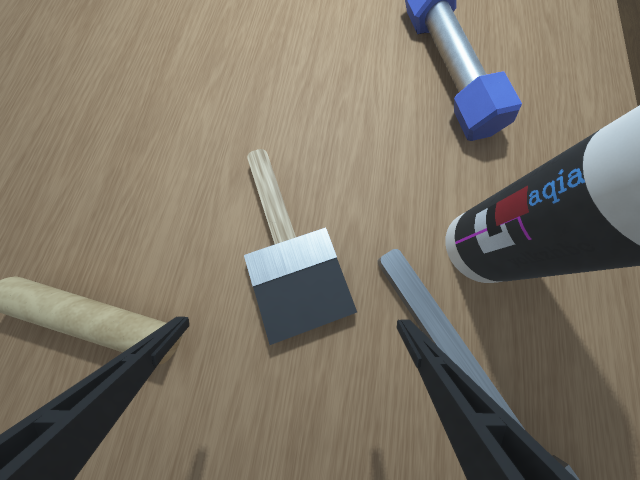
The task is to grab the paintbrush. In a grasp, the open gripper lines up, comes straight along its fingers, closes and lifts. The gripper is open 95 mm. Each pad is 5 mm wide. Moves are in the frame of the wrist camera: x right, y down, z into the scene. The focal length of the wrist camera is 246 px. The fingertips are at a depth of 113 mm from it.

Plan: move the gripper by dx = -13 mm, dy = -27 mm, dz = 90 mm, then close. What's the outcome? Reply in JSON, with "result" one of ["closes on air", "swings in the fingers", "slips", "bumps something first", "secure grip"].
{"result": "secure grip"}

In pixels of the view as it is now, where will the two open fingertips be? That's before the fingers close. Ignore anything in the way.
(231, 252) and (346, 254)

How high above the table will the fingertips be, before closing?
6 mm
